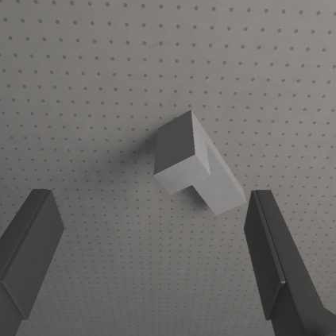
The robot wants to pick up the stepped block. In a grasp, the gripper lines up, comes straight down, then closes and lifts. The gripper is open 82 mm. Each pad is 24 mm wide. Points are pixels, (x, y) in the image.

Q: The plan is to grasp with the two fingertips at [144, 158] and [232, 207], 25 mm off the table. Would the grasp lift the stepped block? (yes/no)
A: no
